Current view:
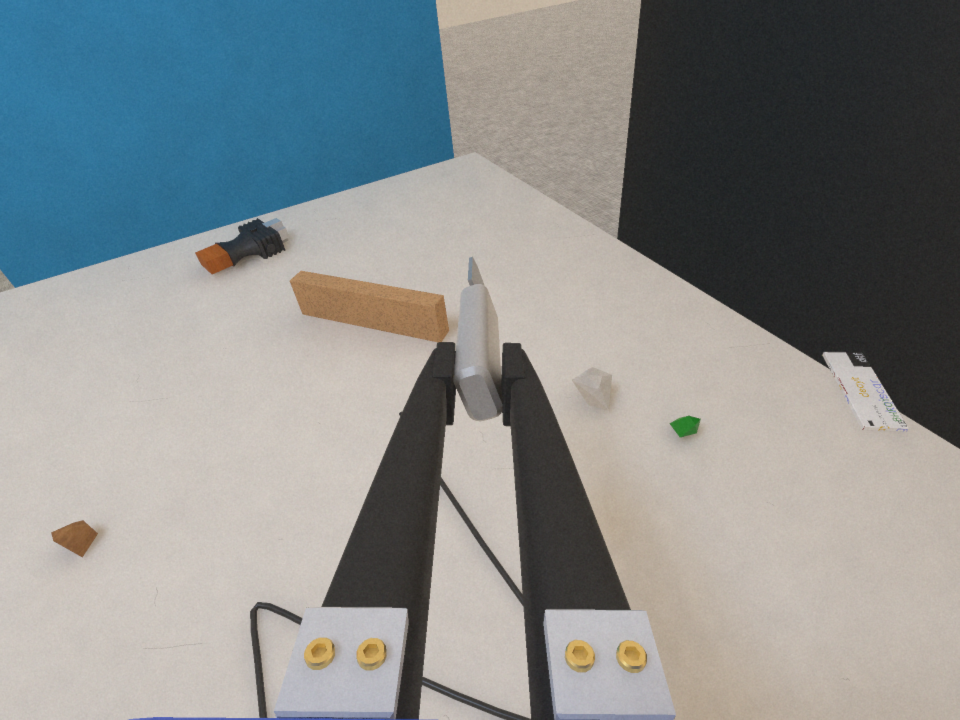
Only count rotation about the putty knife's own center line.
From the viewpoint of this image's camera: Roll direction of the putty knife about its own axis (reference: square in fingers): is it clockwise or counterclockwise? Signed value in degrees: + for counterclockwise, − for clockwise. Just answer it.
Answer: +19.7
